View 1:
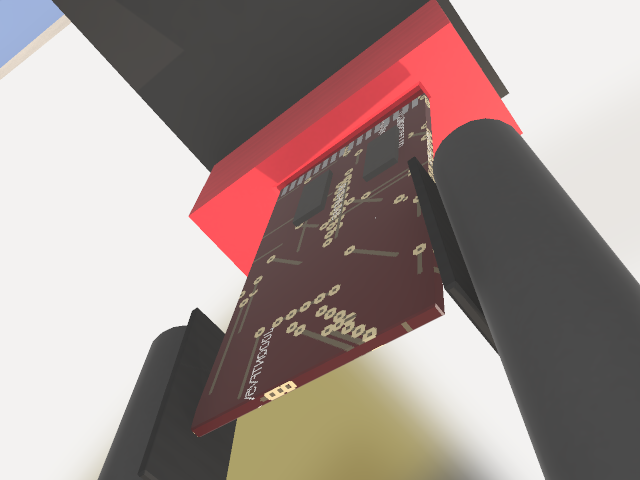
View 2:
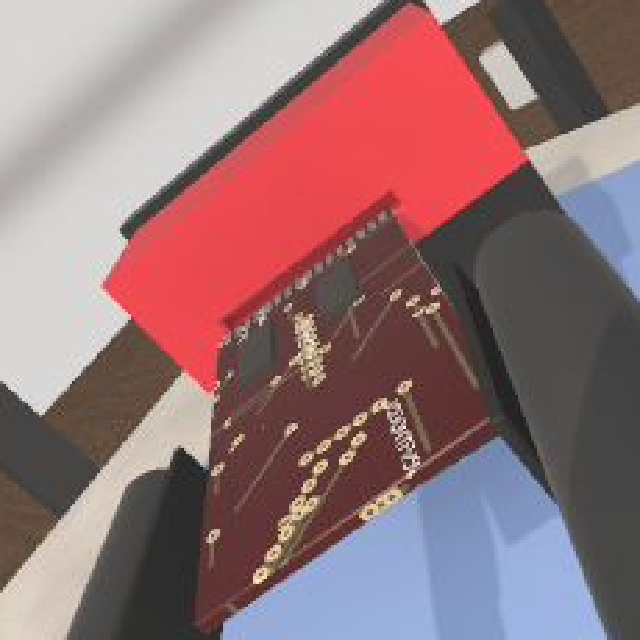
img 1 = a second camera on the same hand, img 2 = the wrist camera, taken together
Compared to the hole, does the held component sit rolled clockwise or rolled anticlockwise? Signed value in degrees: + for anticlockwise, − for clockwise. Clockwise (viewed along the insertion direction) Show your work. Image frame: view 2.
Across its tip, its midline runs from (222, 344) to (391, 211)
Matched to the hole, that would run from (222, 344) to (391, 211)
So it's rolled about 0°
Answer: 0
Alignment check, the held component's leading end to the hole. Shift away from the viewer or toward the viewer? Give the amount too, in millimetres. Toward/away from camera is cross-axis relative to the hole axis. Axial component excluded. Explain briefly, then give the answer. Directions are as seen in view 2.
View 2: tip at (304, 279), hole at (309, 266)
View 1: tip at (351, 146), hole at (347, 144)
Let g be the gap along the axis, d the offset away from view 2's camera, and s the offset to the right in view 2
s ≈ -0.7 mm
In view 2 it looks 1.9 mm out along the axis: 0.35 g + 0.94 d + 0.01 s = 1.9
In view 1 it looks 0.4 mm out along the axis: 0.36 g - 0.93 d = 0.4
Solving: g = 3.2 mm, d = 0.8 mm
Answer: 0.8 mm toward
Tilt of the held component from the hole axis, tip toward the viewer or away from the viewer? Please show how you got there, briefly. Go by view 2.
If it were straight, the held component would be seen about 21° from end-on
It's seen about 20° from end-on
Its back end leans 21 - 20 = 1° toward the viewer, so its tip points away from the viewer
Answer: away
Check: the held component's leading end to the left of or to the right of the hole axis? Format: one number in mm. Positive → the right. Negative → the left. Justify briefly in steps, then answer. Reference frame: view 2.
Tip at (304, 279), hole at (309, 266)
Gap along the axis ≈ 3.4 mm
Pushed straight in, it lands at (304, 271)
Its miss has a component of 4.4 px to the left
Scale that way ≈ 6.37 px/mm
Offset = 4.4 / 6.37 = 0.7 mm
Answer: -0.7
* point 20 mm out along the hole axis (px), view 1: (345, 188)
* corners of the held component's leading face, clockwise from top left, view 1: (281, 189), (424, 92), (429, 99), (286, 195)
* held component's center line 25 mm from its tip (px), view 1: (337, 211)
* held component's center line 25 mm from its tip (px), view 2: (316, 346)
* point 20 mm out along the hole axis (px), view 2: (309, 319)
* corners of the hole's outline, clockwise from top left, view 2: (222, 323), (392, 193), (402, 206), (232, 334)
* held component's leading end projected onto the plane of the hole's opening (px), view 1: (351, 140)
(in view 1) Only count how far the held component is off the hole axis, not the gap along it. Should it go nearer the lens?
No
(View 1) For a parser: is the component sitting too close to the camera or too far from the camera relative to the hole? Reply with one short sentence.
It is too close to the camera.
